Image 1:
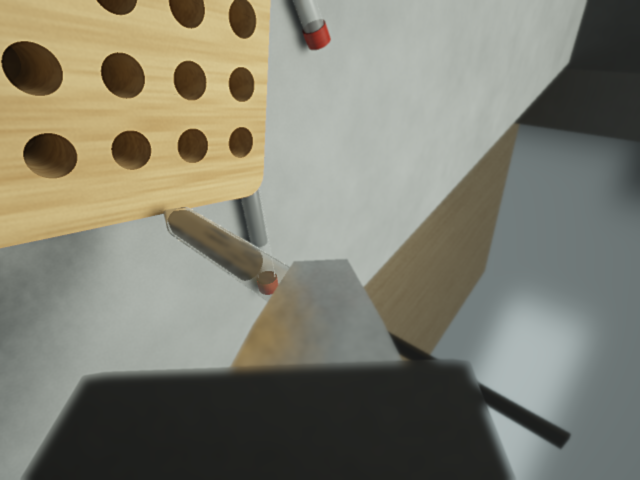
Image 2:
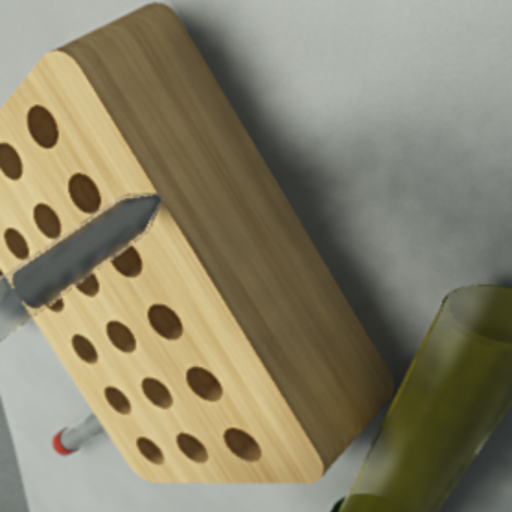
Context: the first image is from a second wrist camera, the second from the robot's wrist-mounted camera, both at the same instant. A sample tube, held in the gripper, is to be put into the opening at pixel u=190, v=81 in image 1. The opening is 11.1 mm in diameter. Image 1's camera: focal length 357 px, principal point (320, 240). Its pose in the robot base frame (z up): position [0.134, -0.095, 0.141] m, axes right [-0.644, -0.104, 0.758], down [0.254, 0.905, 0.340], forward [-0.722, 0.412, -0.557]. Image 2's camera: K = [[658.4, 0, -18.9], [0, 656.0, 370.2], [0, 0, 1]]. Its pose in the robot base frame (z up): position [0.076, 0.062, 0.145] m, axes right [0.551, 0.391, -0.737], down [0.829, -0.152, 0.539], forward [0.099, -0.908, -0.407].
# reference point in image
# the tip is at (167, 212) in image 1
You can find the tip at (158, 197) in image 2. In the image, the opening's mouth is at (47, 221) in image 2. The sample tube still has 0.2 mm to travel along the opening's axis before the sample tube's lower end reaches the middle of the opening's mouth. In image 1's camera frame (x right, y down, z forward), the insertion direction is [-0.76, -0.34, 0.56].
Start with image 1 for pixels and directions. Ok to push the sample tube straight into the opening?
No. Move the sample tube 41.0 mm toward the top of the picture and 5.8 mm to the near side. Then push it straight in.
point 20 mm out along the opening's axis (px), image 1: (231, 87)
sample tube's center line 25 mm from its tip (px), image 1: (211, 241)
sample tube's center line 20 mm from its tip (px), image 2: (100, 238)
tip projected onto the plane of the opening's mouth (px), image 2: (158, 197)
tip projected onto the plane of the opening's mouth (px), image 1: (166, 212)
